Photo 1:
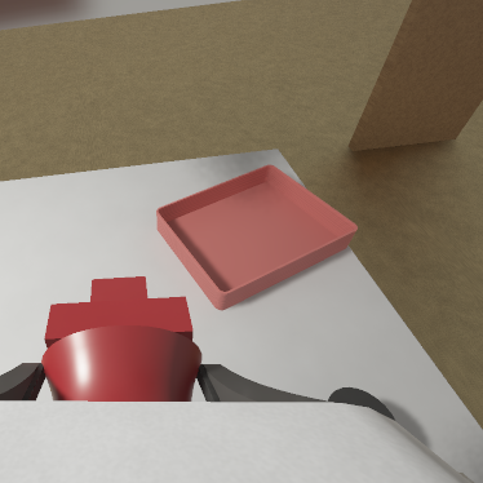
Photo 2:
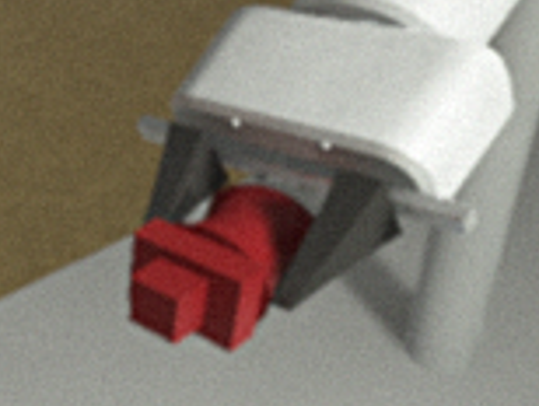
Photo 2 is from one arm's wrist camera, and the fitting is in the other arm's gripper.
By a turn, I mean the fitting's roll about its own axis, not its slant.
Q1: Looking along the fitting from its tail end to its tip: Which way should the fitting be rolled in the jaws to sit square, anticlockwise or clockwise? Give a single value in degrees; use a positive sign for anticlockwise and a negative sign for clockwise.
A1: -4

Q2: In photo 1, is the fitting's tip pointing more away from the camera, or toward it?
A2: away

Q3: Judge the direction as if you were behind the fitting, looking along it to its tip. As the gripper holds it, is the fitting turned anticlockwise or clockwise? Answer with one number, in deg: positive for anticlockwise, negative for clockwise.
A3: 4
